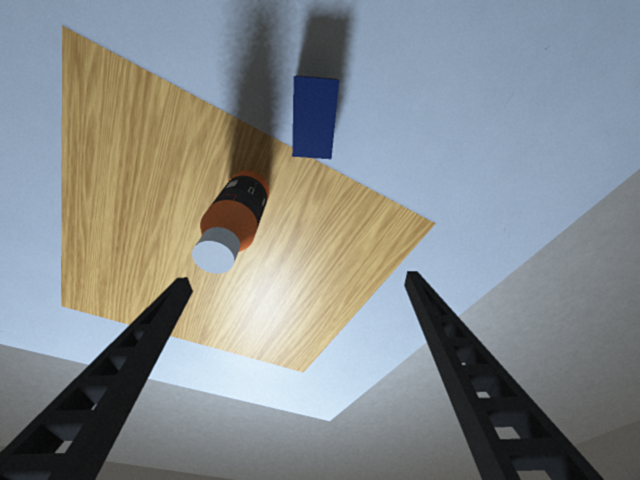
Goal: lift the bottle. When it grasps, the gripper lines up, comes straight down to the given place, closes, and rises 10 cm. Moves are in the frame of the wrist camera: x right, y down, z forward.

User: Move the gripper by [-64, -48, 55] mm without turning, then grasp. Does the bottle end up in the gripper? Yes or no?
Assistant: No
